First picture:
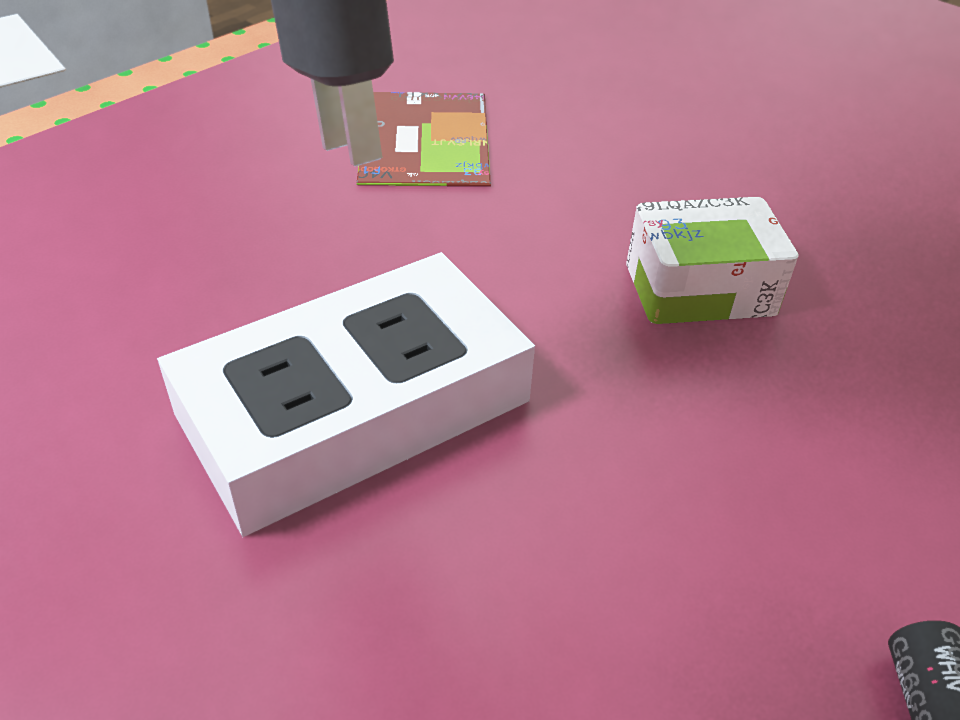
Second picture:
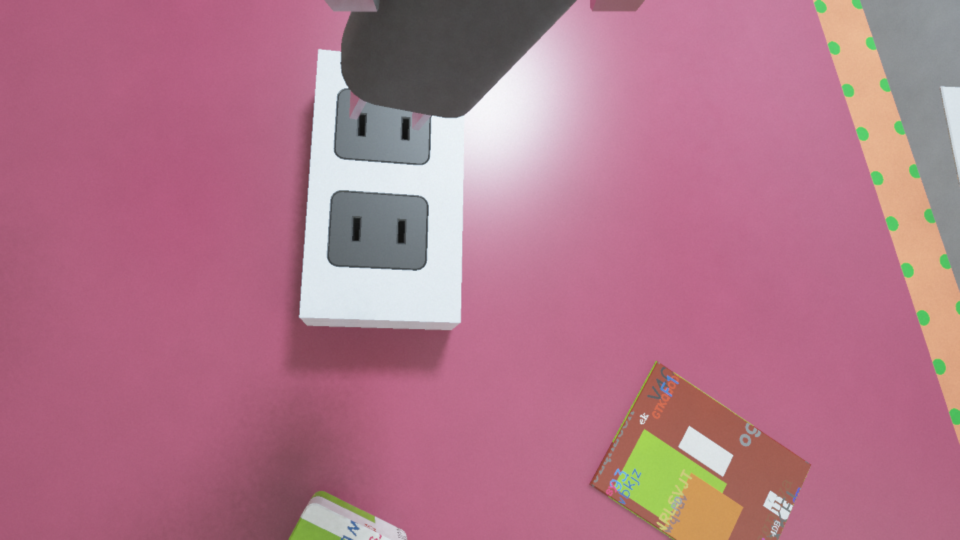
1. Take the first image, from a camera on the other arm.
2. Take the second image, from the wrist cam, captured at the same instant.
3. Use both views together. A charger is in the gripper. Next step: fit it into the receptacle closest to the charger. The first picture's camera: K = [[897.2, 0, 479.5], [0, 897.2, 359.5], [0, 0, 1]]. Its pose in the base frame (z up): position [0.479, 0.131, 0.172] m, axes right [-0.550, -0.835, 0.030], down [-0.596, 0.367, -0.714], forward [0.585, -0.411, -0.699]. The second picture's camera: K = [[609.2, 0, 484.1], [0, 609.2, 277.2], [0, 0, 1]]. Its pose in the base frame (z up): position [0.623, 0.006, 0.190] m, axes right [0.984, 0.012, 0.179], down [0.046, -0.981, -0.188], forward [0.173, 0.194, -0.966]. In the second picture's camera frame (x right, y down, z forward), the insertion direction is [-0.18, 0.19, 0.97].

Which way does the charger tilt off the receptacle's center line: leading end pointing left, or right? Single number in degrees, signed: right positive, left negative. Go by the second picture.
-13.5
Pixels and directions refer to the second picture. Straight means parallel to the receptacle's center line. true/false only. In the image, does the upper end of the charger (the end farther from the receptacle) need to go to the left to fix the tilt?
true
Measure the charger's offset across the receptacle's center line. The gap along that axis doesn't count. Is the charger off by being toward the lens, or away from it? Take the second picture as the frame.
Away from the lens, 10 mm.
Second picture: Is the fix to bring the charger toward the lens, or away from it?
Toward the lens, 10 mm.
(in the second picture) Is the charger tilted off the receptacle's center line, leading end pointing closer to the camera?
no
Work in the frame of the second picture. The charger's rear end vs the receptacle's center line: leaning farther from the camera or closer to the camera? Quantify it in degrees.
closer, 1.5°
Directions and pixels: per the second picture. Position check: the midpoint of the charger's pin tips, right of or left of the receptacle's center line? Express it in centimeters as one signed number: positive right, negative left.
0.0
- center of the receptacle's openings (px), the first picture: (404, 335)
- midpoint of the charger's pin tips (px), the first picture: (352, 154)
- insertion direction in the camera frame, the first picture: [-0.03, 0.71, 0.70]
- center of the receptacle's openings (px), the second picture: (378, 230)
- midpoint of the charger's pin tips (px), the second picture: (384, 110)
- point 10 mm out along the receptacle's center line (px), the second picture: (379, 220)
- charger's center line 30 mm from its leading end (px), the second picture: (433, 34)
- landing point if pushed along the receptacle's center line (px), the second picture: (381, 196)
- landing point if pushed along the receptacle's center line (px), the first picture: (367, 350)
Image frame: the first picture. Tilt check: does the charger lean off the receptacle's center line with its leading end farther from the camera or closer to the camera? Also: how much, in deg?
closer, 12.7°
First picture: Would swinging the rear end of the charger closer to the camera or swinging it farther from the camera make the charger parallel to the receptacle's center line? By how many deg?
closer, 12.7°
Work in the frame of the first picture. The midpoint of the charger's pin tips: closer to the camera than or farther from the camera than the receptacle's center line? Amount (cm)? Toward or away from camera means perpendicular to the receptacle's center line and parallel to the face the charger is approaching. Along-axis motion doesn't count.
closer, 0.4 cm
